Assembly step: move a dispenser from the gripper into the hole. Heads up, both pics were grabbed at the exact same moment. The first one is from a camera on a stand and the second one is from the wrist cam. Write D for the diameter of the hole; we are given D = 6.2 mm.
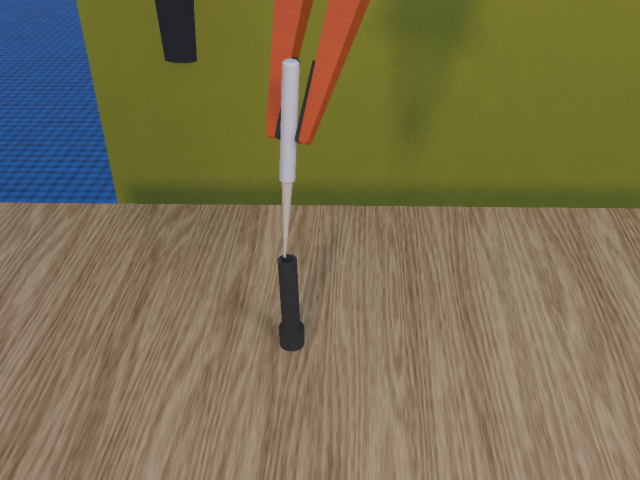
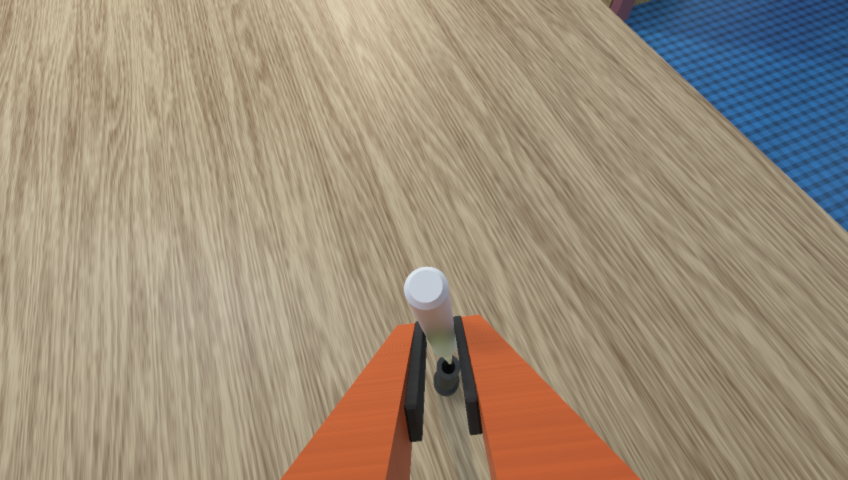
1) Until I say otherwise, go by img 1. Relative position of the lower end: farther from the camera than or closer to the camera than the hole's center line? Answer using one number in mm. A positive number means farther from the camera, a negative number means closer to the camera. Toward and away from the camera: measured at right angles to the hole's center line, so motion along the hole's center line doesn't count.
-0.8

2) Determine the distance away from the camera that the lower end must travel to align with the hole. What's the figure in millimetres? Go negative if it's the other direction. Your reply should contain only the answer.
0.8

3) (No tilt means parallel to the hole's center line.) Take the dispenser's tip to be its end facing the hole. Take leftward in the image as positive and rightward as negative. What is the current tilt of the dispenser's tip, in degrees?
4°

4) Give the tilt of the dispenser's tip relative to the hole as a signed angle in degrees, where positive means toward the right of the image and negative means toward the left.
-4°

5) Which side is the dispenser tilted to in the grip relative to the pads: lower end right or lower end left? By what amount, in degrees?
0 degrees

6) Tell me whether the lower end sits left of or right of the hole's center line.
left

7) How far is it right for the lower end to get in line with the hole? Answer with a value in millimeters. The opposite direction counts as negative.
1.2

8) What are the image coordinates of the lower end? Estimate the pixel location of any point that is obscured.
[284, 256]

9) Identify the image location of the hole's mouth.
[287, 259]

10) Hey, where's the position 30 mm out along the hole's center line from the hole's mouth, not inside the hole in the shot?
[284, 211]

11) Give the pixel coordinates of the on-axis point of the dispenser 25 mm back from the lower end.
[286, 216]

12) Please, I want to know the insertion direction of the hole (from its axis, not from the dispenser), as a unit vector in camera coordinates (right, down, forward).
[0.02, 0.84, 0.54]

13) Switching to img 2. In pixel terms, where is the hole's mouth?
[448, 366]

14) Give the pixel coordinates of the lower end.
[450, 362]

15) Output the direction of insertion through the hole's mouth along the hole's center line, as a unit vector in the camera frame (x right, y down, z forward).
[0.04, 0.46, 0.89]

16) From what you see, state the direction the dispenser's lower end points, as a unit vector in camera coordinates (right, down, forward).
[0.10, 0.42, 0.90]

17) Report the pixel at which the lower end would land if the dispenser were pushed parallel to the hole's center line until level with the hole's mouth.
[449, 363]

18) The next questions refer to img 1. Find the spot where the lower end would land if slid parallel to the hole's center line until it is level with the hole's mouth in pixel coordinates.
[285, 260]
